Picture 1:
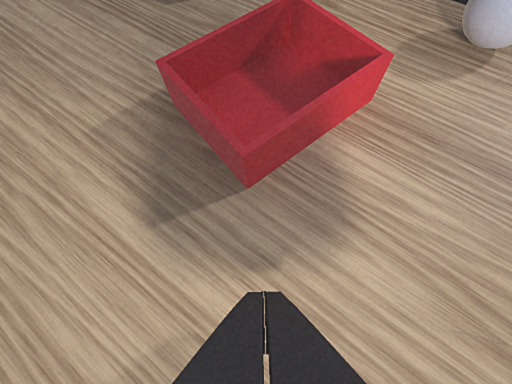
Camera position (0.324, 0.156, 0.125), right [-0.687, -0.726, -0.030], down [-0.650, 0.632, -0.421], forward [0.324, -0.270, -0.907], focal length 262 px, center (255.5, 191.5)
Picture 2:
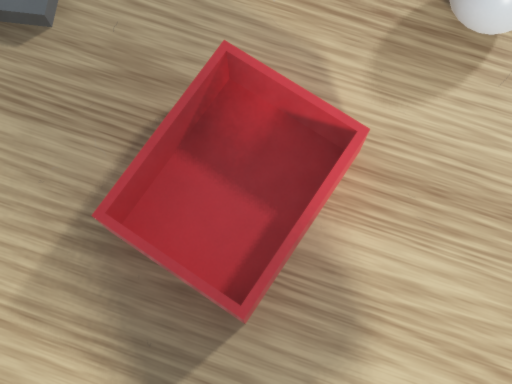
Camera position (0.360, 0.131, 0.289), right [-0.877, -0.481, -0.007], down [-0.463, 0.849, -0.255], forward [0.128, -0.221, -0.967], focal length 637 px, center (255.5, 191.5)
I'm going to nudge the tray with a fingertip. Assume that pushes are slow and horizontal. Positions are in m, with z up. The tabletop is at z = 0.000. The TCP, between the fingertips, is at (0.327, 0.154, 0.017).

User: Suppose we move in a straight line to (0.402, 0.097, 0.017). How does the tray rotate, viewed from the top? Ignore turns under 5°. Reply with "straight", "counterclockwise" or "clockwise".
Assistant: clockwise

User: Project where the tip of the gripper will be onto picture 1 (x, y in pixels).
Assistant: (241, 111)

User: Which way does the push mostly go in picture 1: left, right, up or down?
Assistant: up

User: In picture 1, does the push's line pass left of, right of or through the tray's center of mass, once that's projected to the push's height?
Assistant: Left of it
